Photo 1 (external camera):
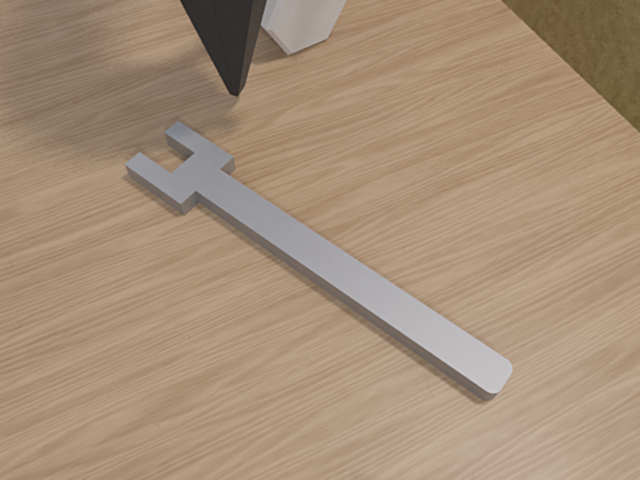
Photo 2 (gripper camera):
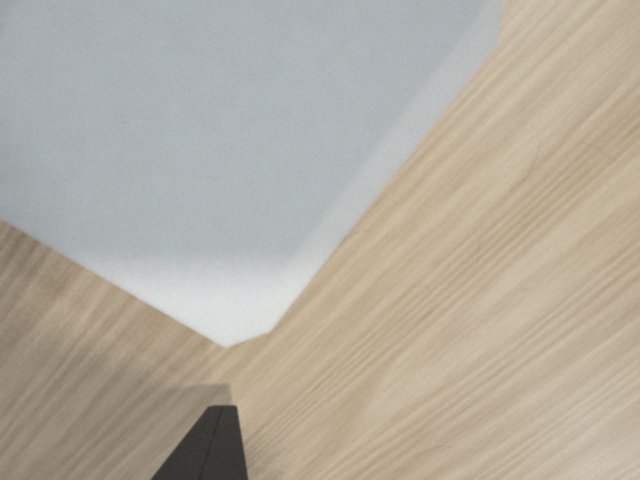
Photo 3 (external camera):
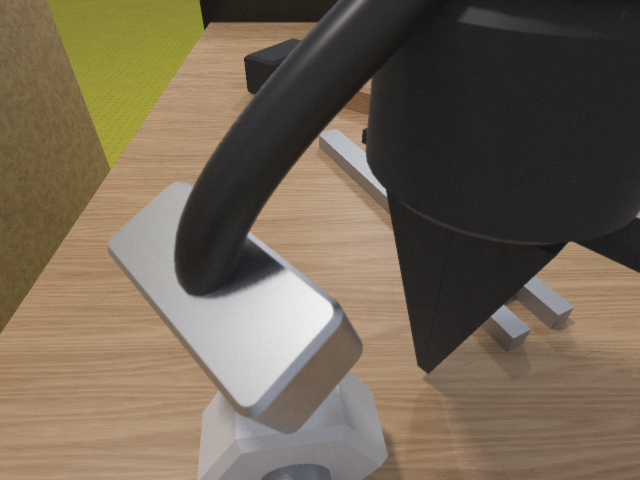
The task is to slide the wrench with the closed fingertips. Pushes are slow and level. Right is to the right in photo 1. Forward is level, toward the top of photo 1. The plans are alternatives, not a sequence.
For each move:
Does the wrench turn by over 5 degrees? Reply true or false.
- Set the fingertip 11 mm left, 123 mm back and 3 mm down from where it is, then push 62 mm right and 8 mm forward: false
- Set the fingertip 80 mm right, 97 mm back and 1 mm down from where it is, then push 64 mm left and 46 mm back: true
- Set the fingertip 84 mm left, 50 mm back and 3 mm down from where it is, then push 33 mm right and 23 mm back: false
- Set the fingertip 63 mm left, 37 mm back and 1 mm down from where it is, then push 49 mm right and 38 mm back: false
